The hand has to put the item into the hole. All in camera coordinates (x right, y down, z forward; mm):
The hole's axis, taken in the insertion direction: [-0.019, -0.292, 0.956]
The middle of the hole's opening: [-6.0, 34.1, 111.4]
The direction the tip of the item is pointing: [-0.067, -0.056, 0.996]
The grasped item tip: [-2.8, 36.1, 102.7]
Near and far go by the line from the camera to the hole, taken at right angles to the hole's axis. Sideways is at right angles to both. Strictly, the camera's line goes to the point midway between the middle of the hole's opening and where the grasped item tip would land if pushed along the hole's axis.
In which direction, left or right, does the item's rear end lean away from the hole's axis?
right
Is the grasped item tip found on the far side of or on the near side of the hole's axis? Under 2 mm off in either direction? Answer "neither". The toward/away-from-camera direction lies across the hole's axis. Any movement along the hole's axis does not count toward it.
neither
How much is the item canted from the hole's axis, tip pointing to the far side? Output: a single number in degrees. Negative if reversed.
+14
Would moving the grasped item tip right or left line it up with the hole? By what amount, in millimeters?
left, 3 mm
